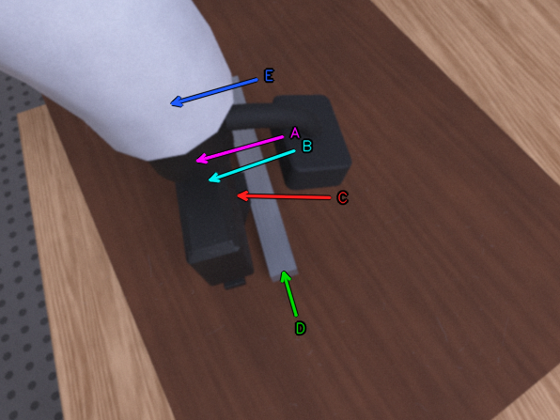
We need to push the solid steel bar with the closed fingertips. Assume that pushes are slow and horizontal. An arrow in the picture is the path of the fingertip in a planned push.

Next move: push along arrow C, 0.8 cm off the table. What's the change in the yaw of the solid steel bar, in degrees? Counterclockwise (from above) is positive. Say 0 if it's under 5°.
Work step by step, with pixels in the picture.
The push goes from [329, 197] to [239, 195].
In the picture, it goes mostly left.
The center of mass is at [253, 167].
The push's line passes below the center of mass.
Pushing left, below the center of mass, turns it clockwise.
Answer: -19
